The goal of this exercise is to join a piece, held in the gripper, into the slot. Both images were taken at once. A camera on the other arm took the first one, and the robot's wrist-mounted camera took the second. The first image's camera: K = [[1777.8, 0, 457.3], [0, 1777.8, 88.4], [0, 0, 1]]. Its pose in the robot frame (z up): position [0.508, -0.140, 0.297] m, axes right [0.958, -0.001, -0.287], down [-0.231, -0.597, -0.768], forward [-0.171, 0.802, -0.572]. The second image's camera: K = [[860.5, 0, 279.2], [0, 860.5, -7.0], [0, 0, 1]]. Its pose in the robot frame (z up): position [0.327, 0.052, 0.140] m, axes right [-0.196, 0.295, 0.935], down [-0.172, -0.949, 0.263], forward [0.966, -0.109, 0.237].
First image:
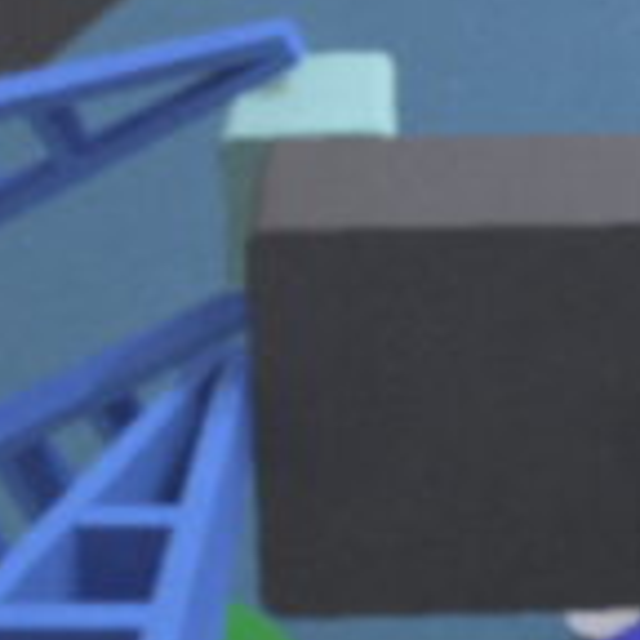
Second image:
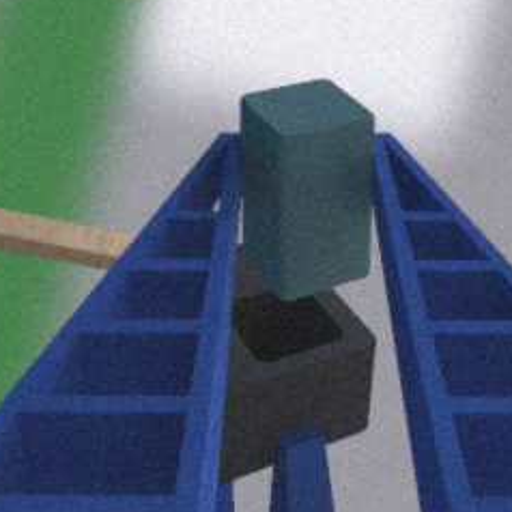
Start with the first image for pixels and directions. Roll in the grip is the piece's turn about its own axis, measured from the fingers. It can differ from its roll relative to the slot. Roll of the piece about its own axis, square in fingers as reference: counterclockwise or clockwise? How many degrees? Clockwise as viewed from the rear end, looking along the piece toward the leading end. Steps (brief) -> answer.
Across its leading end, its midline runs from (226, 218) to (392, 210)
Square in the fingers, that would run from (237, 251) to (382, 176)
So it's rolled about 26° counterclockwise
Final answer: 26° counterclockwise
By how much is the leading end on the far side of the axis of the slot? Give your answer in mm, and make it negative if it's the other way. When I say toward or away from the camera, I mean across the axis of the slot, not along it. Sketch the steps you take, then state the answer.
The first image: leading end at (309, 214), slot at (407, 282)
The second image: leading end at (305, 261), slot at (282, 320)
Let g be the gap along the axis, d the offset away from the first image's camera, and s the offset to the right in the first image
s ≈ -9.3 mm
In the first image it looks 7.0 mm out along the axis: 0.43 g - 0.9 d - 0.06 s = 7.0
In the second image it looks 9.6 mm out along the axis: 0.79 g - 0.32 d + 0.52 s = 9.6
Solving: g = 19.1 mm, d = 2.0 mm
Final answer: 2.0
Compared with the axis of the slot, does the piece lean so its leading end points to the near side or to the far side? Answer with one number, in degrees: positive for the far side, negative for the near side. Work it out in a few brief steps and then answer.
Leading end at (309, 214)
20 mm back along its center line: (317, 151)
If it were straight, that would be at (316, 141)
The difference has a component of 10.2 px to the far side
At about 8.53 px/mm, that's 10.2 / 8.53 = 1.2 mm
Its rear end leans asin(1.2 / 20) = 3° that way, so its leading end points to the near side
Final answer: -3
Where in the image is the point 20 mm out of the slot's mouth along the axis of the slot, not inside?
(404, 195)
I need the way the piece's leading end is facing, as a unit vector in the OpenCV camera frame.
[0.04, 0.27, -0.96]
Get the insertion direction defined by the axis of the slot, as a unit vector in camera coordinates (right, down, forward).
[0.04, 0.33, -0.94]
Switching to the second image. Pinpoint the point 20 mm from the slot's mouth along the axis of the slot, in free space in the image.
(287, 226)
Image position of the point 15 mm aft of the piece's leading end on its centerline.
(305, 184)
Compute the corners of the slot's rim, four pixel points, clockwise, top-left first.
(218, 304), (301, 281), (348, 337), (259, 365)
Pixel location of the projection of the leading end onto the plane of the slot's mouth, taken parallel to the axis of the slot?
(298, 354)
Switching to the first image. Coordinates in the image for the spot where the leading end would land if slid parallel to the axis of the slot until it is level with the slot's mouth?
(301, 299)
